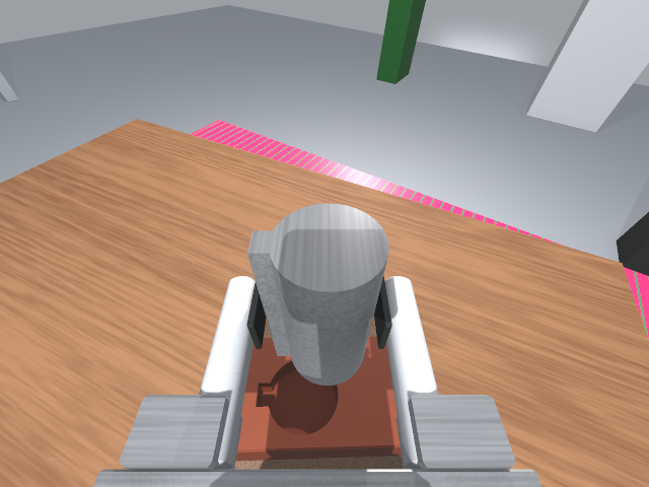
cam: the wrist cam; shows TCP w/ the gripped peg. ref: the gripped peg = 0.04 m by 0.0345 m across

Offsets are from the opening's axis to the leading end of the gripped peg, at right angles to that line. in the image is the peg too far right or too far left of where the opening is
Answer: too far right
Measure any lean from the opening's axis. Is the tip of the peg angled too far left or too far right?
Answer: Too far right
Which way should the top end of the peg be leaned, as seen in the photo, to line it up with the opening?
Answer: Right
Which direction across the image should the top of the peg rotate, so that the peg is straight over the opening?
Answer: Right
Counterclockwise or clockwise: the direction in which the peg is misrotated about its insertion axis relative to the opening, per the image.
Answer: clockwise
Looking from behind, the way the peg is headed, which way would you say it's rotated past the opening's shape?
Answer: Clockwise.
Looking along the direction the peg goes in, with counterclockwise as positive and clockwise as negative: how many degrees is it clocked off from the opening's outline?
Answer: -2°
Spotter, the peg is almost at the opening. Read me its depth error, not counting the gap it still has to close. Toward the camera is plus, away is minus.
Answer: -11.4 mm
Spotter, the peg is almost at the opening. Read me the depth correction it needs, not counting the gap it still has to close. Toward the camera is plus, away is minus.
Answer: +11.4 mm
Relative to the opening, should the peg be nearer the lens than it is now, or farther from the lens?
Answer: Nearer
